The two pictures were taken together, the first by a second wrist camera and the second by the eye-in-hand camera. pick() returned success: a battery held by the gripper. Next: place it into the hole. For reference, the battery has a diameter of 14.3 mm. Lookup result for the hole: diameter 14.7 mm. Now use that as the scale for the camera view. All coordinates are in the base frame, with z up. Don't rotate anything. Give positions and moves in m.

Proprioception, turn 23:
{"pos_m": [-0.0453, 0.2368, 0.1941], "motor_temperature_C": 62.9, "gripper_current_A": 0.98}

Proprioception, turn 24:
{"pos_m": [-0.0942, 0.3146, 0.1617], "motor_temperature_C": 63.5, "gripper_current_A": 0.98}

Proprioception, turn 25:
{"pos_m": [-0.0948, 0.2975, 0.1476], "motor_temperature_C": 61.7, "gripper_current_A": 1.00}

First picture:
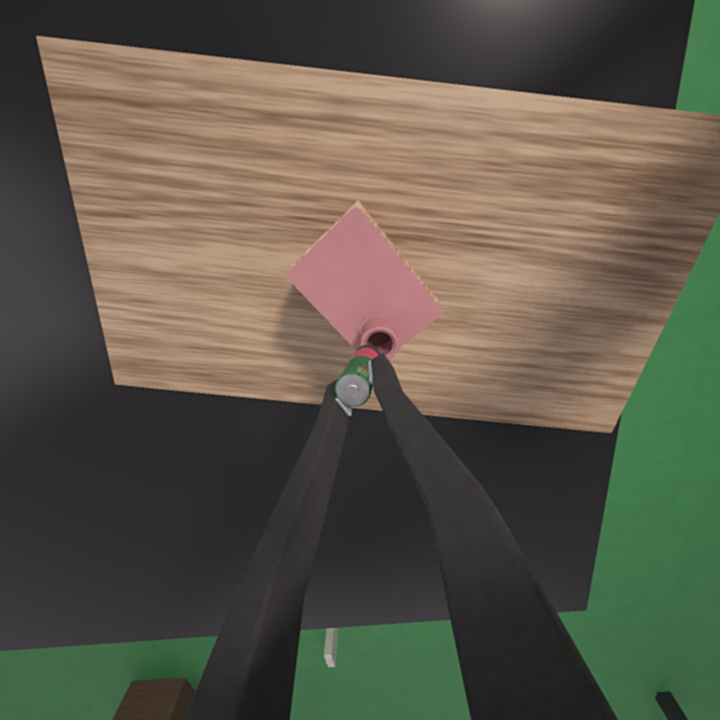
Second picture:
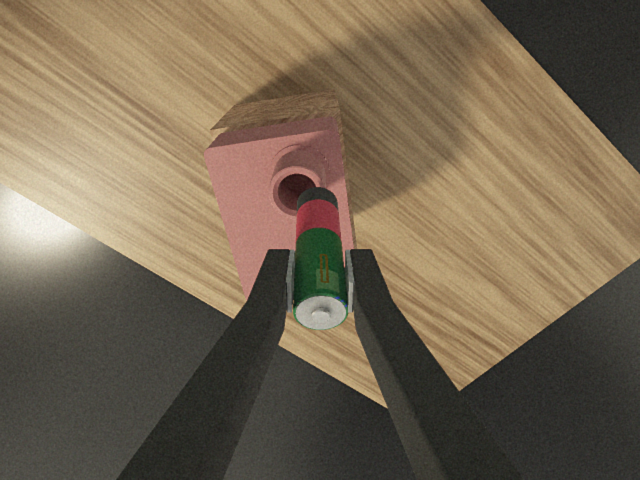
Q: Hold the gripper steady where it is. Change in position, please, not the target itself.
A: [0.0000, 0.0000, 0.0000]
